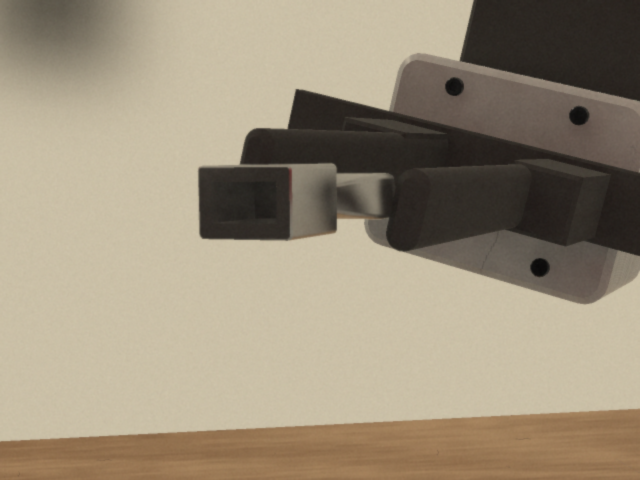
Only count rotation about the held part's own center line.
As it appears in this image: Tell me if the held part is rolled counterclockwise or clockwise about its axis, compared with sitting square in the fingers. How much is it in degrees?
14° counterclockwise
